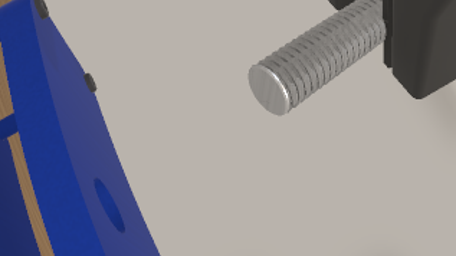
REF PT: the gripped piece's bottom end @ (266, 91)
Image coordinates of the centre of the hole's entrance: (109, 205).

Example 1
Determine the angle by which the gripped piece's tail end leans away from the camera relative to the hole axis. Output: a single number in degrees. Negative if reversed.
20
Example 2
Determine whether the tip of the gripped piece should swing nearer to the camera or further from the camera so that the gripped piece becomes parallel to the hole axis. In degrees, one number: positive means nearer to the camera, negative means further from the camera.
-20
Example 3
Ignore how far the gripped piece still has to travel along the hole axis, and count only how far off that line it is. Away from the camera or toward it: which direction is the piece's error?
Toward the camera.
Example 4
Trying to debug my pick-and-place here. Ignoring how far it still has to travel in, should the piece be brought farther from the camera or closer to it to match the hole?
Farther
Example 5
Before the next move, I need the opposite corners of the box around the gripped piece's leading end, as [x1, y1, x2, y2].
[247, 66, 286, 116]
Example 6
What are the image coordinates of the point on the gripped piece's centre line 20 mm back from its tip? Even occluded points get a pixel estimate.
(343, 38)
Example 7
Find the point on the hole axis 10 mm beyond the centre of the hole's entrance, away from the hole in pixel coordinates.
(155, 181)
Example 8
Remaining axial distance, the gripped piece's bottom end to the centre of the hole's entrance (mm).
34 mm
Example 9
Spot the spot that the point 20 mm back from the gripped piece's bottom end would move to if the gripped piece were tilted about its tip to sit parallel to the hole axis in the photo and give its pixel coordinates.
(367, 42)
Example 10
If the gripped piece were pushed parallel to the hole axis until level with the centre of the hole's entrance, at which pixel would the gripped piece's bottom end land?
(84, 185)
